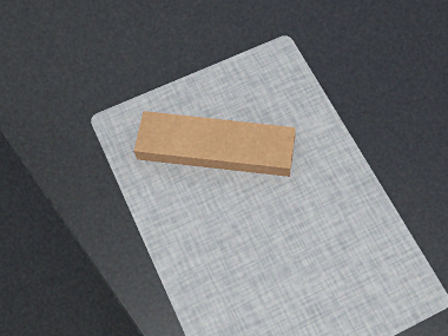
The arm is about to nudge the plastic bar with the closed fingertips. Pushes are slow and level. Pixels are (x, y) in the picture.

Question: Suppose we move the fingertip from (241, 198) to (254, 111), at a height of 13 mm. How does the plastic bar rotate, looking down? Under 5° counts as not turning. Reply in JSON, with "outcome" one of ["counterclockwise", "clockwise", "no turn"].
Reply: {"outcome": "counterclockwise"}
